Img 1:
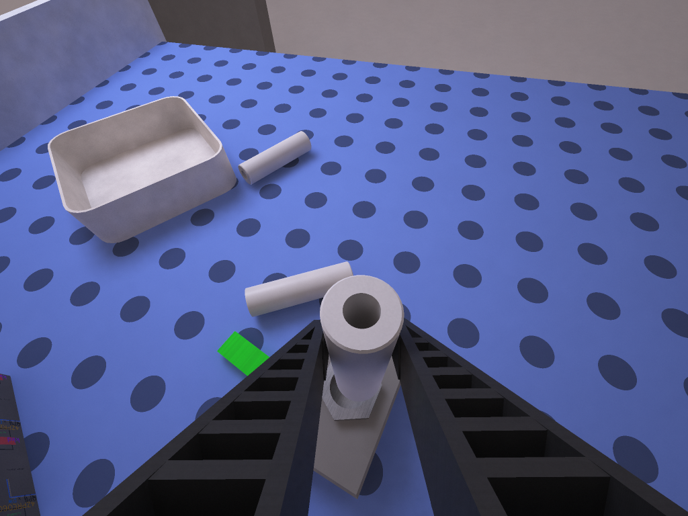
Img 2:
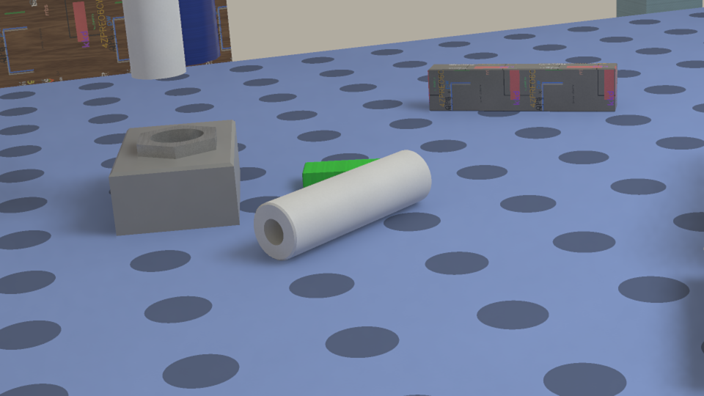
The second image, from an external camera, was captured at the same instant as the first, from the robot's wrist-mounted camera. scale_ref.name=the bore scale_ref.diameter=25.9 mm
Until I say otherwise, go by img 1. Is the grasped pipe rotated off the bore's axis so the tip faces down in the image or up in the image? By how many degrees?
0°
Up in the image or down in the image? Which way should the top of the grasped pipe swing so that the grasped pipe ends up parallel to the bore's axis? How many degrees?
0°
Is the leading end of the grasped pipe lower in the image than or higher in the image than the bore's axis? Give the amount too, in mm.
Lower, 0.2 mm
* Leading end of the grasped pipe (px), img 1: (358, 376)
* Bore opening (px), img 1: (349, 386)
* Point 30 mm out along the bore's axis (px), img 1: (348, 376)
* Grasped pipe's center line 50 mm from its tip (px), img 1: (359, 350)
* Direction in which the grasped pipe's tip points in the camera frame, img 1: [0.03, 0.56, 0.83]
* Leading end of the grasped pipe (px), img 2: (158, 73)
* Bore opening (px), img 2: (176, 135)
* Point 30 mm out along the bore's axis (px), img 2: (170, 74)
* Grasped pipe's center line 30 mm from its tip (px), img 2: (151, 10)
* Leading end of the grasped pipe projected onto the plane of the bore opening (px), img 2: (166, 137)
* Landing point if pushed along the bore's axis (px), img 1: (357, 387)
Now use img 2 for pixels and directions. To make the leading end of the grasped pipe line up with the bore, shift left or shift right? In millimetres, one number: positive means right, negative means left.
5.1
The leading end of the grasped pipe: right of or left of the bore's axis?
Left
